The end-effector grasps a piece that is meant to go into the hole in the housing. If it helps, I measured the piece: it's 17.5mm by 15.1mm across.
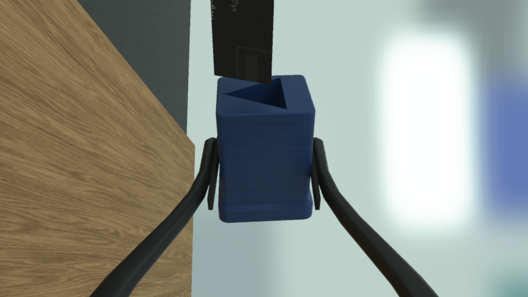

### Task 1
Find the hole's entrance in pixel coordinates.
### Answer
(263, 92)

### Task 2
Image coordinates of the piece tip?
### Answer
(248, 72)

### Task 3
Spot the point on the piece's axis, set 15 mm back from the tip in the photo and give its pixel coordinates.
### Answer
(248, 23)

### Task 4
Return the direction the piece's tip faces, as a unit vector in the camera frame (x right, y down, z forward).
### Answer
[-0.02, 0.81, 0.58]

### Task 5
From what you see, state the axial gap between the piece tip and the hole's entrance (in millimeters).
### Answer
7.8 mm

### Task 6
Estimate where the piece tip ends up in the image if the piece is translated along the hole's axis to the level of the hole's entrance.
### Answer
(248, 96)

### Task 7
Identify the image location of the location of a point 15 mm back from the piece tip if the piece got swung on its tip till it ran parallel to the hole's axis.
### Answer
(247, 22)

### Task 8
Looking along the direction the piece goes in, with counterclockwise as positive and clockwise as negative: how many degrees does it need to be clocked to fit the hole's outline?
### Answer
-8°

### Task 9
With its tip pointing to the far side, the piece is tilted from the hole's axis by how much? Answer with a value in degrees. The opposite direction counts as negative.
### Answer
1

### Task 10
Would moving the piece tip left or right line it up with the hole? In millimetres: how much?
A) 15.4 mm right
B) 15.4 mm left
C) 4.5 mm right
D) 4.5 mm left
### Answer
C

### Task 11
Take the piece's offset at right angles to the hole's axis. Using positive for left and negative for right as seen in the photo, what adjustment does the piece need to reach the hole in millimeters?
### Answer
-4.5 mm

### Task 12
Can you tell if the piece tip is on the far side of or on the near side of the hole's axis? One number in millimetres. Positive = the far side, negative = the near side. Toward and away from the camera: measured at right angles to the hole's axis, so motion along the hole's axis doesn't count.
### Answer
-2.1

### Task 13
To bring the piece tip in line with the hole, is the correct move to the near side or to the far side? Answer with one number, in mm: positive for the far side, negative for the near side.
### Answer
2.1
